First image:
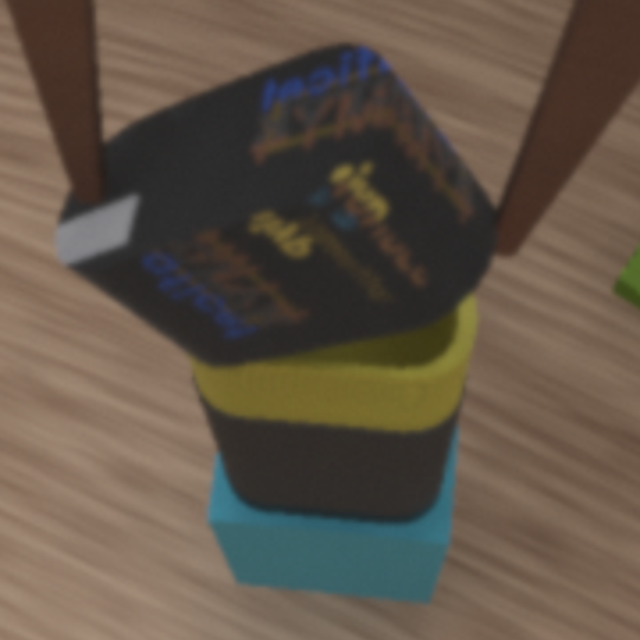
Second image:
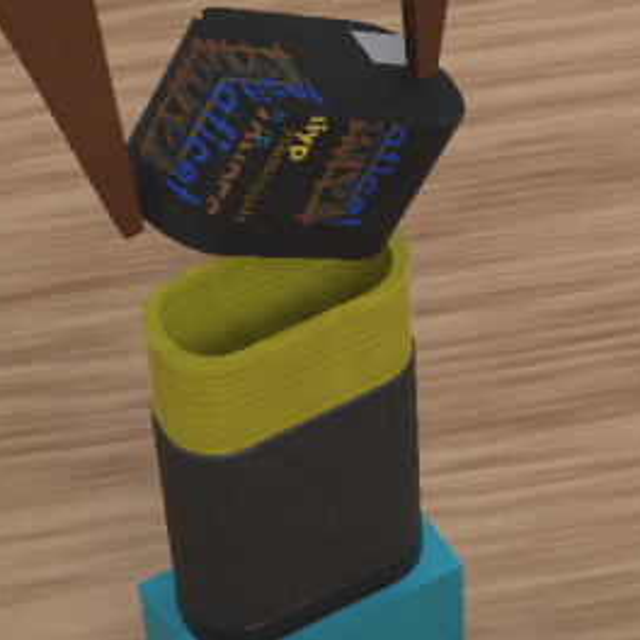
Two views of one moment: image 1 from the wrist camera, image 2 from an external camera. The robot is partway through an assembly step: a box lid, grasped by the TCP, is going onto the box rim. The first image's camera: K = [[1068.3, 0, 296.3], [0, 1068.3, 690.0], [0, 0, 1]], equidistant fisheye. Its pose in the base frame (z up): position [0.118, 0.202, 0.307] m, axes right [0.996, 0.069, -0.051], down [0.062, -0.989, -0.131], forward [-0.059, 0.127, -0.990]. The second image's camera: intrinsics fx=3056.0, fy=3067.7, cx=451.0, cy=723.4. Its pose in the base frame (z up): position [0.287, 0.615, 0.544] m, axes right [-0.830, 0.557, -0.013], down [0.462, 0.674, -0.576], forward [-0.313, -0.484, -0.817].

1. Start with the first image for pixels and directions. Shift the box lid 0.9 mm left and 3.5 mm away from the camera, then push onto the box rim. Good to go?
No. Swing the box lid's rear end 30° right and 10° toward the camera, pivoting on its lower end. Then make that move, and guide it straight on.

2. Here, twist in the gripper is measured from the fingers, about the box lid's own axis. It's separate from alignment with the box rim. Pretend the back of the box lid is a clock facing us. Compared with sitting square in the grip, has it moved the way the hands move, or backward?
It has moved the way the hands move, 2°.

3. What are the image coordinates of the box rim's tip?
(325, 307)

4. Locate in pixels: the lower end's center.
(329, 273)

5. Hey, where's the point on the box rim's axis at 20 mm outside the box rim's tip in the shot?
(321, 245)

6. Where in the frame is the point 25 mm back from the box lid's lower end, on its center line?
(228, 177)

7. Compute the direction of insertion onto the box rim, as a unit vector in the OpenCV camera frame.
[0.05, 0.13, 0.99]

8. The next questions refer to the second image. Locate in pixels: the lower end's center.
(253, 205)

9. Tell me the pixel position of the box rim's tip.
(276, 285)

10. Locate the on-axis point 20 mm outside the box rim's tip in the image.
(269, 204)

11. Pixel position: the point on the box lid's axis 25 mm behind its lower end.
(318, 90)

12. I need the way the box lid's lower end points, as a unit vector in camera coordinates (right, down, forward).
[-0.47, 0.66, 0.58]

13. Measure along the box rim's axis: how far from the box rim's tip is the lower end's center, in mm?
17.7 mm

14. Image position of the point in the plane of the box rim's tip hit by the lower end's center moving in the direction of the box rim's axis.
(259, 276)

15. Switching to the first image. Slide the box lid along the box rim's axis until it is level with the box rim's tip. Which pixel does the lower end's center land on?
(332, 326)

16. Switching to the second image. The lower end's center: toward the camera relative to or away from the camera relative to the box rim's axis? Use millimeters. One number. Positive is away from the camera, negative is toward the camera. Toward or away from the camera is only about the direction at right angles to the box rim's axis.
2.4

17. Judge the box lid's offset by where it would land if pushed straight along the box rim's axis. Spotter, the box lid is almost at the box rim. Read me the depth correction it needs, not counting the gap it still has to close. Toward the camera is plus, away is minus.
+2.4 mm
